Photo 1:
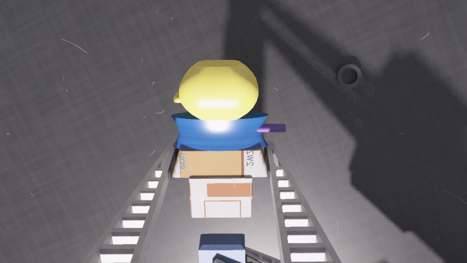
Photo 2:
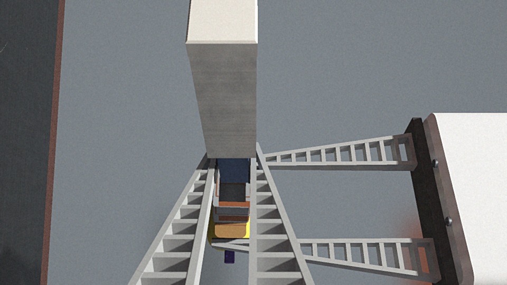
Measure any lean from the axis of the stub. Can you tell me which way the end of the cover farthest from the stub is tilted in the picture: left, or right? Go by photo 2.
Left

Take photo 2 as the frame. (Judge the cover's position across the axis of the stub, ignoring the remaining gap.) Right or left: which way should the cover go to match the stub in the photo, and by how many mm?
Right, 2.3 mm
